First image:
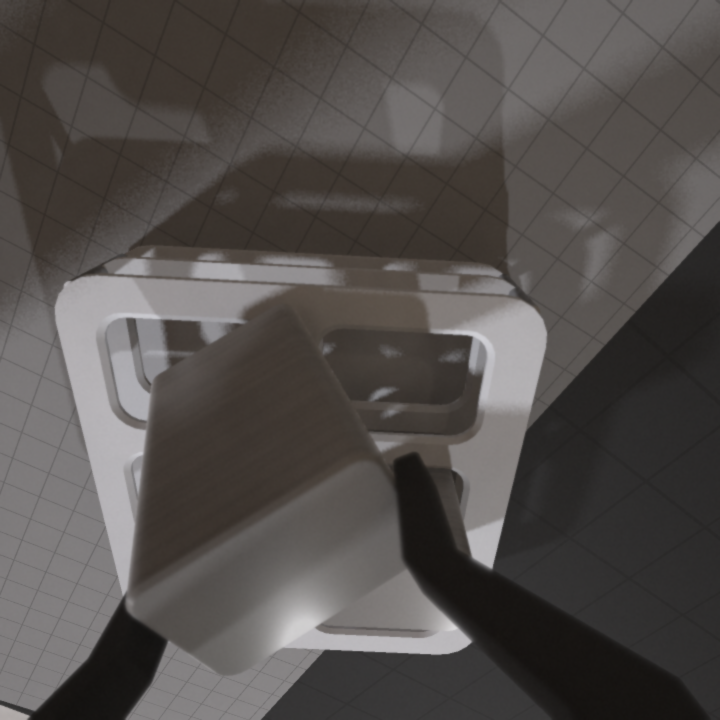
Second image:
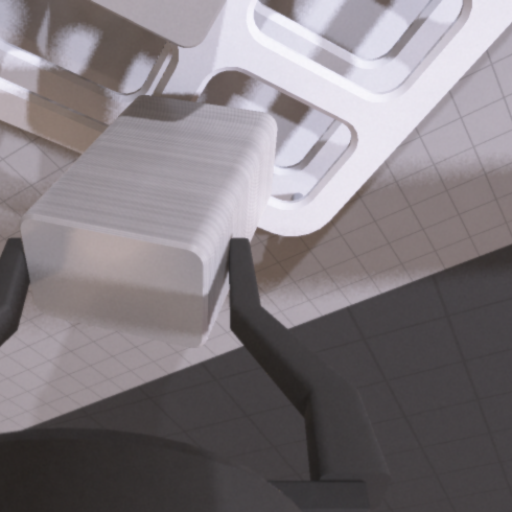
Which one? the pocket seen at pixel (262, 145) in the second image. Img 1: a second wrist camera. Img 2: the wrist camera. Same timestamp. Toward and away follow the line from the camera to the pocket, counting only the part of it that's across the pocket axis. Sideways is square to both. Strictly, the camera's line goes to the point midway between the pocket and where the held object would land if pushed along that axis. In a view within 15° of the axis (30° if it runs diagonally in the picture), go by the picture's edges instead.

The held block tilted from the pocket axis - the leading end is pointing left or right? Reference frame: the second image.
right

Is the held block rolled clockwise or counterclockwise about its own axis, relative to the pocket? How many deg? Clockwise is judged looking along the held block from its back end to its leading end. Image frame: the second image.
counterclockwise, 29°

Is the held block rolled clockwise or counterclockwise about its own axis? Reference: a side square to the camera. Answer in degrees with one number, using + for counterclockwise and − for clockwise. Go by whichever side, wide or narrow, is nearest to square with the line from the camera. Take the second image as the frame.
+29

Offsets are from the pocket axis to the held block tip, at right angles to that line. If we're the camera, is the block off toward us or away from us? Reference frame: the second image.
toward us

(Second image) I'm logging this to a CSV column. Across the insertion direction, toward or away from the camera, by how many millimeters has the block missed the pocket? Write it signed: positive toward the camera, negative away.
6

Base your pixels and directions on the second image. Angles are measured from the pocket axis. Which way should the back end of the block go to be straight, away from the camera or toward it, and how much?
Away from the camera, 10 degrees.

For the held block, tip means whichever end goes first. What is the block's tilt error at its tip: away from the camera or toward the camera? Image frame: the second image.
The tip is off by 10° away from the camera.

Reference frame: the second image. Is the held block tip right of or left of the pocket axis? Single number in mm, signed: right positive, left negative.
-19
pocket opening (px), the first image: (192, 377)
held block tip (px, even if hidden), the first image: (246, 378)
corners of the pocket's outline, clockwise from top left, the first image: (97, 317), (274, 326), (277, 431), (119, 423)
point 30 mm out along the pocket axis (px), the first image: (156, 431)
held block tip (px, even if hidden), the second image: (203, 148)
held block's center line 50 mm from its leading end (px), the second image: (147, 233)
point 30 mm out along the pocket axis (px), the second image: (267, 204)
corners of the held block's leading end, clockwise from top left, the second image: (135, 94), (275, 115), (268, 200), (140, 178)
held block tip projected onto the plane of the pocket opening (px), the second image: (203, 133)
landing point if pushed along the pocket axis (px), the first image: (252, 366)

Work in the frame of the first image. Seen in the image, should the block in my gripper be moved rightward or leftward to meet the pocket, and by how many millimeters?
Leftward, 14 mm

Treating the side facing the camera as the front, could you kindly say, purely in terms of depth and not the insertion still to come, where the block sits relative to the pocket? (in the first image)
In front of it

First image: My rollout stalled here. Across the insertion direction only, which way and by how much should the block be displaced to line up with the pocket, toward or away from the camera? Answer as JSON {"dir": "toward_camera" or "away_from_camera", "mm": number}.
{"dir": "away_from_camera", "mm": 14}
